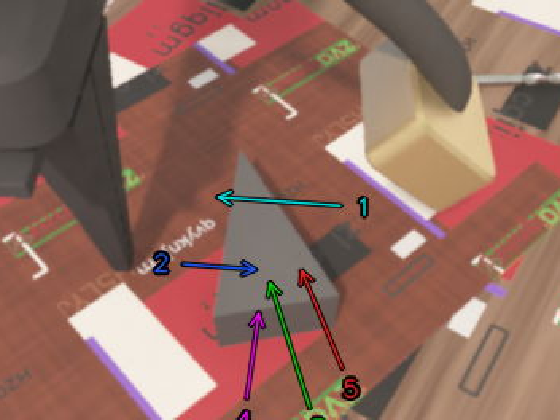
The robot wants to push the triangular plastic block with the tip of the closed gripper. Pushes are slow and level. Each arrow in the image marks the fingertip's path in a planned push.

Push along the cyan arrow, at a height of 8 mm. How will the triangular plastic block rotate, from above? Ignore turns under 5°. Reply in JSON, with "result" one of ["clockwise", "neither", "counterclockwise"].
{"result": "counterclockwise"}
